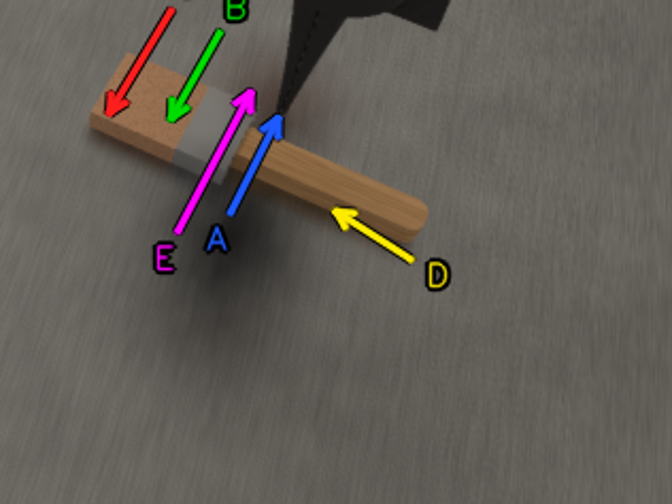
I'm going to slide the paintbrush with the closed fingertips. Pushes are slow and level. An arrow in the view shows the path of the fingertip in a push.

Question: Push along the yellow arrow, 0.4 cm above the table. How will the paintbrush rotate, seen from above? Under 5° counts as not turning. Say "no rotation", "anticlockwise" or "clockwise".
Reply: no rotation
